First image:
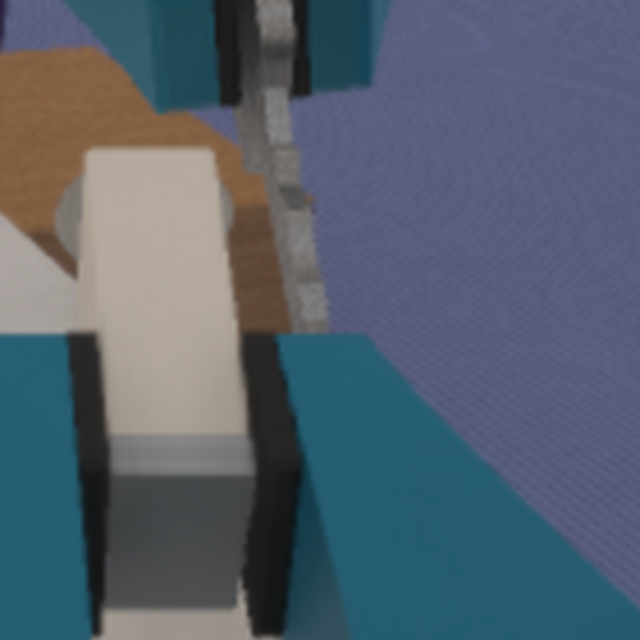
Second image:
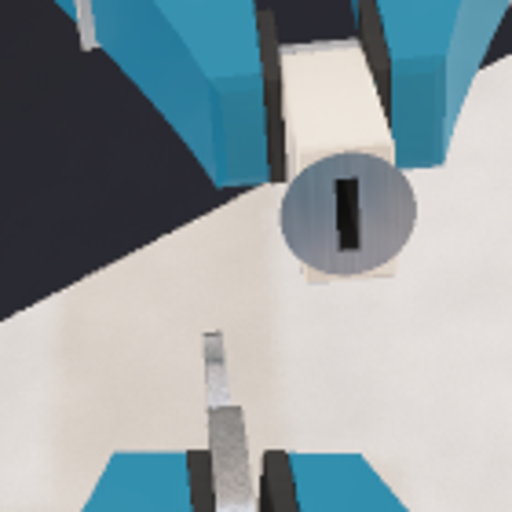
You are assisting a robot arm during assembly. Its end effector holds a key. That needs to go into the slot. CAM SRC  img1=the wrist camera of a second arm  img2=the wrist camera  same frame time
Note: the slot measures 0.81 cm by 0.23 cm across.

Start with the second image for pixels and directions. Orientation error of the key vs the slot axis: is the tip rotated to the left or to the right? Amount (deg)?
left, 1°
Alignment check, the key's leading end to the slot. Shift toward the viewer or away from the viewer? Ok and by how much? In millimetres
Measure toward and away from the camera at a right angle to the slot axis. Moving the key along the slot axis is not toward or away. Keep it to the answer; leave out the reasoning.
toward, 12.4 mm
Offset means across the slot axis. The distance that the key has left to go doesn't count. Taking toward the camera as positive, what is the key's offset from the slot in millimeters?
-12.4 mm
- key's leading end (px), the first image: [314, 330]
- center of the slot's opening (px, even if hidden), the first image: [143, 218]
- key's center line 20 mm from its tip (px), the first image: [281, 162]
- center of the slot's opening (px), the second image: [348, 214]
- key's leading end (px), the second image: [212, 341]
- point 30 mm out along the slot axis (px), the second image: [384, 364]
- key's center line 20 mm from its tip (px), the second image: [223, 444]
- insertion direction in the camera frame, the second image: [0.04, -0.49, 0.87]
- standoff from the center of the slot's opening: 0.2 mm
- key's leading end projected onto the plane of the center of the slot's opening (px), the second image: [212, 340]
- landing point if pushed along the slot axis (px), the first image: [314, 332]
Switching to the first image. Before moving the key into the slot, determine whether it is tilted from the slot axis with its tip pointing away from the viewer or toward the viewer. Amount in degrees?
0°
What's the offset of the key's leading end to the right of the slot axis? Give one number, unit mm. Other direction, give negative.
+12.3
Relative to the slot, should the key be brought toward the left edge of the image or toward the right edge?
It should be brought toward the left edge.
